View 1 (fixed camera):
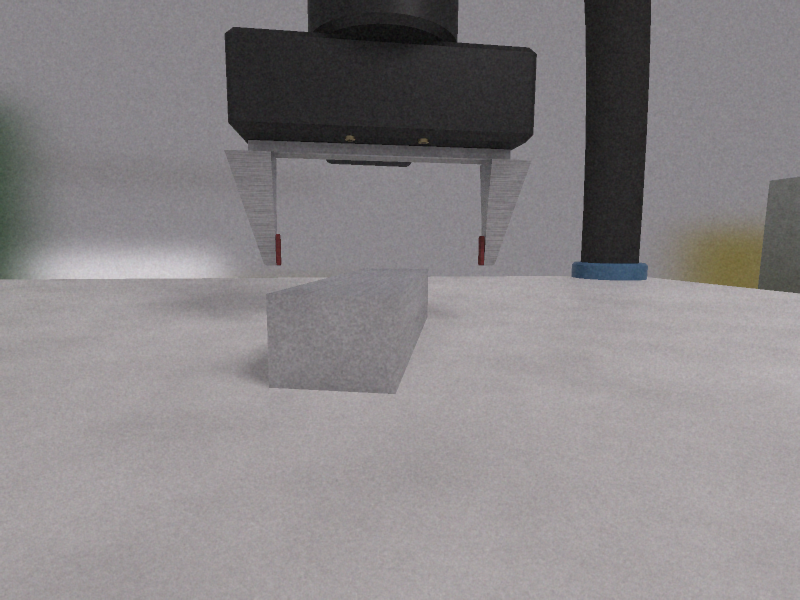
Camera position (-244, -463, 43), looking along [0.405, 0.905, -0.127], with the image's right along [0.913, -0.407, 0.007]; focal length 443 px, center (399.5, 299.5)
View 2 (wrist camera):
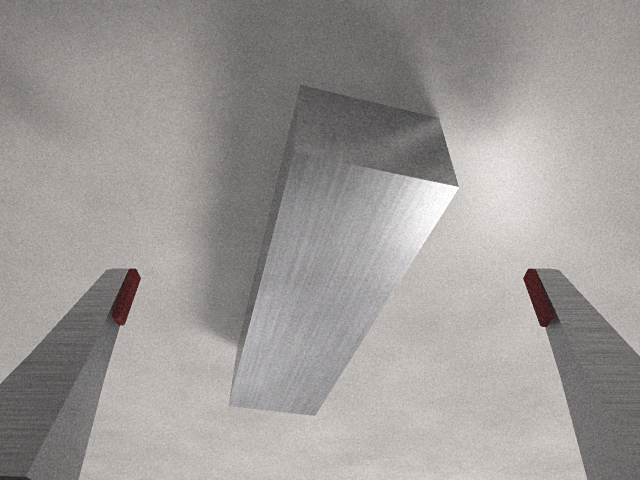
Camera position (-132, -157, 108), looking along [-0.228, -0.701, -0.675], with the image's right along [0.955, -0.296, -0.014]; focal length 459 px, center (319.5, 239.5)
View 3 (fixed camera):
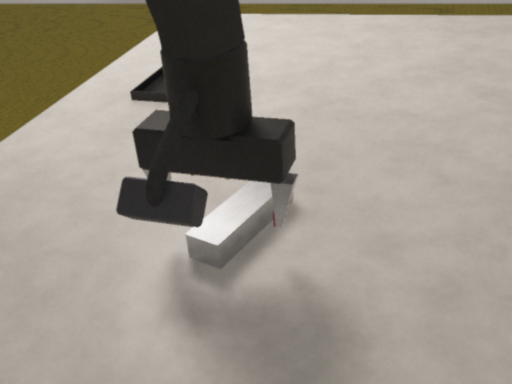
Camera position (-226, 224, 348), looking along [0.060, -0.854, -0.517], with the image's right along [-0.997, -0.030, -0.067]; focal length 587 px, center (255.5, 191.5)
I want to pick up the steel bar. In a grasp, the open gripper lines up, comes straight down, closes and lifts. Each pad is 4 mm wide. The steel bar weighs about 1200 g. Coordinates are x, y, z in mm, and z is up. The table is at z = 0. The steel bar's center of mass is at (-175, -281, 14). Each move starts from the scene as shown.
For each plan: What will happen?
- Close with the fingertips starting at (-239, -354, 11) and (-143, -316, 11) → It slips out as the fingers close.
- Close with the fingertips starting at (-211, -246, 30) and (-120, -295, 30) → The fingers miss it, and close on air.
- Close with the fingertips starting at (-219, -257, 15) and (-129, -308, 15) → It's held firmly, and lifts cleanly.
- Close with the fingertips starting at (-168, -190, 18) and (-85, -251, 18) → The fingers miss it, and close on air.
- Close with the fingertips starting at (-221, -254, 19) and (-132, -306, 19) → It's held firmly, and lifts cleanly.
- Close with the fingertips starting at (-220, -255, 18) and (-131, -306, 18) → It's held firmly, and lifts cleanly.
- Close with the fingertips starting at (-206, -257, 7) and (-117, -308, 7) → It's held firmly, and lifts cleanly.
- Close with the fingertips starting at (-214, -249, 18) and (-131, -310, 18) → It's held firmly, and lifts cleanly.
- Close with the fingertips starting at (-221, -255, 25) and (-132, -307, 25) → It's held firmly, and lifts cleanly.
